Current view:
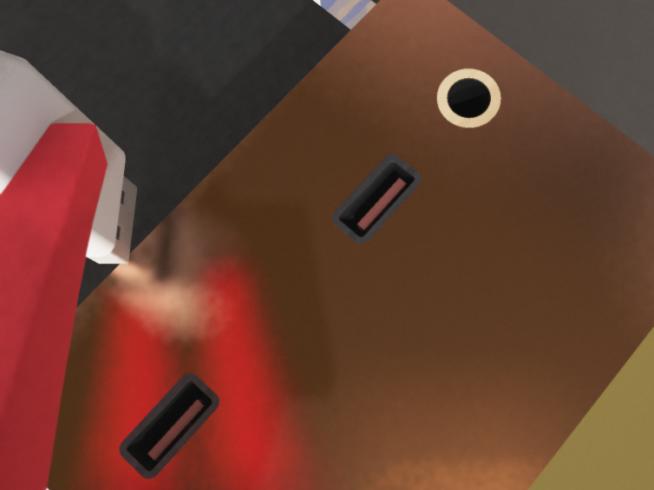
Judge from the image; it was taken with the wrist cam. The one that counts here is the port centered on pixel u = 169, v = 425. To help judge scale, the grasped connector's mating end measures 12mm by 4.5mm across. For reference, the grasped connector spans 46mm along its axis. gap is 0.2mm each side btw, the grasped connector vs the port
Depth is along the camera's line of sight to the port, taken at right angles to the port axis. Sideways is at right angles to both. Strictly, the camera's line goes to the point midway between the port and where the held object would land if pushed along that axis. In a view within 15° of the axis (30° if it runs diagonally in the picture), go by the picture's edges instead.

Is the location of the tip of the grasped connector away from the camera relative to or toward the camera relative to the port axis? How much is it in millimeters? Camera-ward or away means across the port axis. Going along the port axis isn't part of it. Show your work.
Tip at (118, 224), port at (169, 425)
Gap along the axis ≈ 0.2 mm
Pushed straight in, it lands at (118, 225)
Its miss has a component of 138.5 px away from the camera
Scale that way ≈ 6.65 px/mm
Offset = 138.5 / 6.65 = 20.8 mm
Answer: 20.8 mm away
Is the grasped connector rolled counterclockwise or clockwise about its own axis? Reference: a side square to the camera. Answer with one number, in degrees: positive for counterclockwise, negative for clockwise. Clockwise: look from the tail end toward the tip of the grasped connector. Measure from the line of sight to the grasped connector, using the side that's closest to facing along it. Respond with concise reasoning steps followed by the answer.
Across its tip, its midline runs from (113, 264) to (123, 186)
Square to the camera, that would run from (92, 257) to (144, 193)
So it's rolled about 34° counterclockwise
Answer: 34
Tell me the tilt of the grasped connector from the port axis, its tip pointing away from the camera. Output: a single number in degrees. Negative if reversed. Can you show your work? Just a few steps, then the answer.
Tip at (118, 224)
30 mm back along its center line: (22, 157)
If it were straight, that would be at (22, 157)
The difference has a component of 0.7 px away from the camera
At about 8.1 px/mm, that's 0.7 / 8.1 = 0.1 mm
Its tail end leans asin(0.1 / 30) = 0° that way
Answer: 0
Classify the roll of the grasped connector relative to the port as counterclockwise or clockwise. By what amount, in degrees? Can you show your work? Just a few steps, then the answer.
Across its tip, its midline runs from (113, 264) to (123, 186)
Matched to the port, that would run from (88, 254) to (147, 195)
So it's rolled about 40° counterclockwise
Answer: 40 degrees counterclockwise
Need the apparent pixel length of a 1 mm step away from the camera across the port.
7.0
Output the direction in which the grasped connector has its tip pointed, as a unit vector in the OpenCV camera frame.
[0.00, 0.31, 0.95]
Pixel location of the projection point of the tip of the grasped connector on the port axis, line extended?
(169, 425)
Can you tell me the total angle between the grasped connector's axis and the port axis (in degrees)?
0
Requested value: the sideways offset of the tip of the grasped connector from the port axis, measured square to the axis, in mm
30.7
